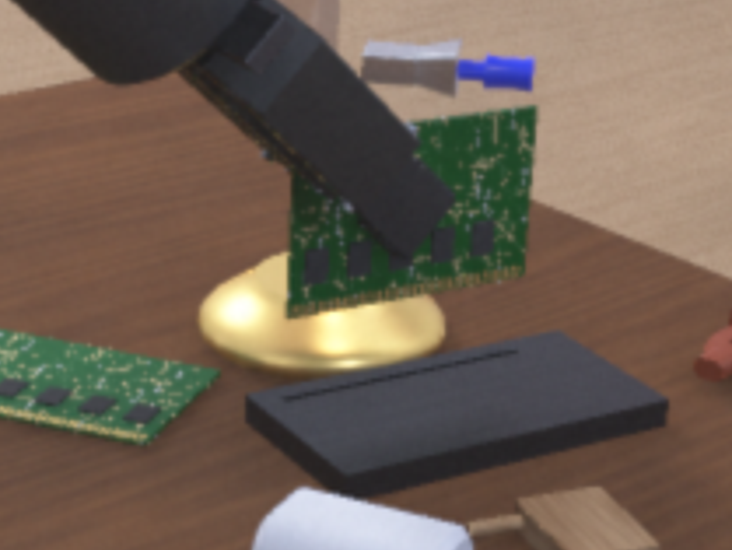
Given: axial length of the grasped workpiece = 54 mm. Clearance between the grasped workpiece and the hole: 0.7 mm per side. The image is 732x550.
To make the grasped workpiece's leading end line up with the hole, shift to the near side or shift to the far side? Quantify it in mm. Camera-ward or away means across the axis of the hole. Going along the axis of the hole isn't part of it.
Hard to tell from this view: probably between 2.0 mm to the far side and 13.0 mm to the far side. A closer look or another angle would help.
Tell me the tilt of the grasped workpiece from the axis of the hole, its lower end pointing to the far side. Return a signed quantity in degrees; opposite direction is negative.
0
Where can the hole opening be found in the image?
(405, 373)
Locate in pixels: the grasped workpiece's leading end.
(408, 296)
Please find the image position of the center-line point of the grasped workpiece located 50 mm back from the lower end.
(418, 133)
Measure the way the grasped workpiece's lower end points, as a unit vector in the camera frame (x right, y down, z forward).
[-0.08, 0.92, 0.38]
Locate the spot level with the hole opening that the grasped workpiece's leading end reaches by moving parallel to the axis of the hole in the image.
(404, 379)
